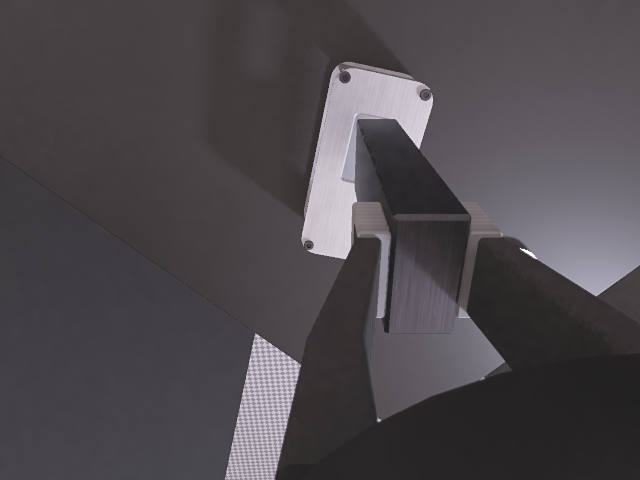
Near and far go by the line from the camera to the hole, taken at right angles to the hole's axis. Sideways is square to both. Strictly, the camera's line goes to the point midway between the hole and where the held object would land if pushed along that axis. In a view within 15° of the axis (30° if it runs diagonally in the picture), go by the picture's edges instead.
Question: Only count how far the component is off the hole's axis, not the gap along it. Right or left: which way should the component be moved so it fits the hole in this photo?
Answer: left
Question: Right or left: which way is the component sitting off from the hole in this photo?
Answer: right
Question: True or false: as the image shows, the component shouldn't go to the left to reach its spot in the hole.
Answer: False
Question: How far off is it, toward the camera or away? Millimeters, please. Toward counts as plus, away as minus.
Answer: +4.2 mm
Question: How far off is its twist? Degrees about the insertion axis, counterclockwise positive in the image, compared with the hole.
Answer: +11.5
